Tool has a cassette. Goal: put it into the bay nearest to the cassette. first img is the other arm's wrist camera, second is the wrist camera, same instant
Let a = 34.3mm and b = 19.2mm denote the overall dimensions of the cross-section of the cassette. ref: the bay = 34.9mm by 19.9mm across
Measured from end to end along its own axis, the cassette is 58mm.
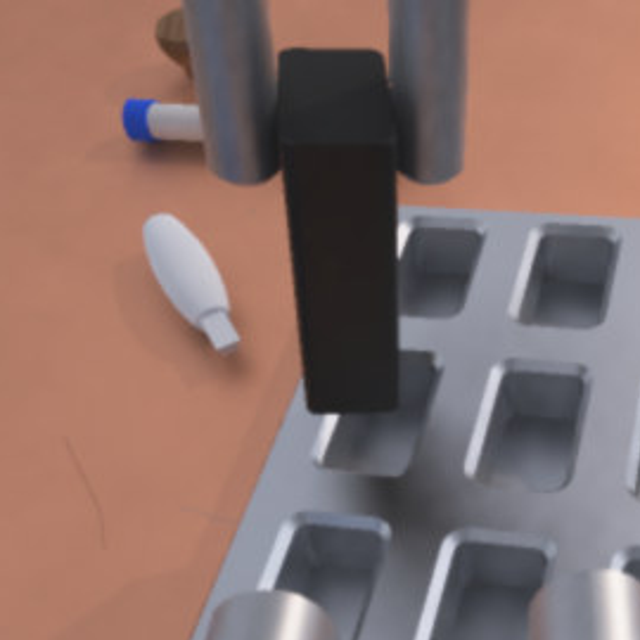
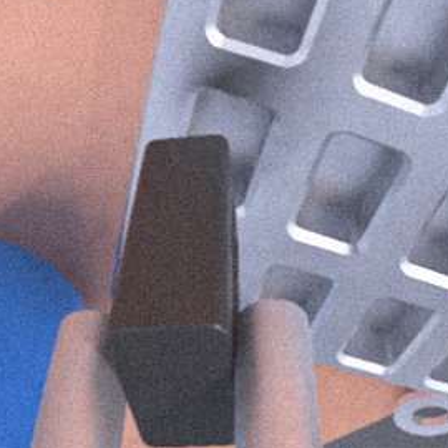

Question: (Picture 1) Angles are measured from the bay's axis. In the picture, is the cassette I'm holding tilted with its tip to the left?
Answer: Yes

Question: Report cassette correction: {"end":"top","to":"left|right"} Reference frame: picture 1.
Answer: {"end":"top","to":"left"}

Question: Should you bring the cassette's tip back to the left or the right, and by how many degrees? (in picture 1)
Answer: The right, 10°

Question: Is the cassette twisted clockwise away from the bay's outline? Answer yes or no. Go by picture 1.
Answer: No

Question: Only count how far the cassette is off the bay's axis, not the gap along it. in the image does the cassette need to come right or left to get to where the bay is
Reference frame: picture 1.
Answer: right

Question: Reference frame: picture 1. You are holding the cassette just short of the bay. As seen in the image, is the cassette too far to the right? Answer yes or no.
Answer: No

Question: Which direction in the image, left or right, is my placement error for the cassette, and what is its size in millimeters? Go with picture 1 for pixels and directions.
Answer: Left, 3.6 mm

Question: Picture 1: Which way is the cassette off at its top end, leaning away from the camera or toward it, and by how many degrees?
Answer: Away from the camera, 3°
